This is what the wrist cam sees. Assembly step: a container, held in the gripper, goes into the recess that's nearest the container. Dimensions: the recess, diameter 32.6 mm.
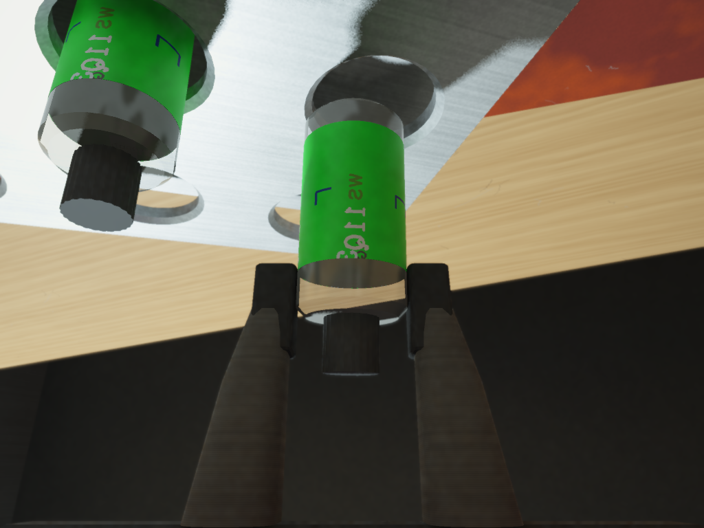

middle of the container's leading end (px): (354, 124)
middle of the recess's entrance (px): (374, 112)
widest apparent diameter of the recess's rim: 125 px
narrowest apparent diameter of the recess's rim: 88 px
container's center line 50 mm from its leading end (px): (351, 318)
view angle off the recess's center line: 48°
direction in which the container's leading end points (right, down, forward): [0.01, -0.95, 0.30]
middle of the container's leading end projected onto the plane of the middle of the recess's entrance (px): (353, 108)
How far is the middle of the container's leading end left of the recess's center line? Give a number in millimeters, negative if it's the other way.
5.3
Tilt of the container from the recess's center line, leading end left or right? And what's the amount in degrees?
right, 3°
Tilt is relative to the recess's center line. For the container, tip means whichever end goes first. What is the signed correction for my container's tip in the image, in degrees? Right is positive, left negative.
-3°
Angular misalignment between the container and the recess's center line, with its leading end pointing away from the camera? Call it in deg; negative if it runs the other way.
-7
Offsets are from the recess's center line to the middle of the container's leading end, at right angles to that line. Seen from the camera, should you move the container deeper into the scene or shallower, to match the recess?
Deeper
